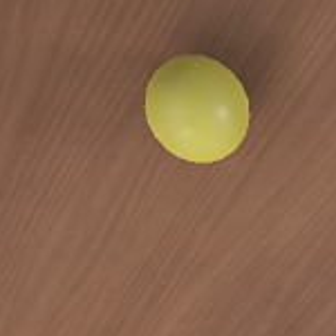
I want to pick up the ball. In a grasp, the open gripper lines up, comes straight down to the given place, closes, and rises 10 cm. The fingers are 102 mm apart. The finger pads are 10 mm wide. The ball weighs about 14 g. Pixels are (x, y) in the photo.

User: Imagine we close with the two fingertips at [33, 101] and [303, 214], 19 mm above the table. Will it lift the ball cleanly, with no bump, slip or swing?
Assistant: No
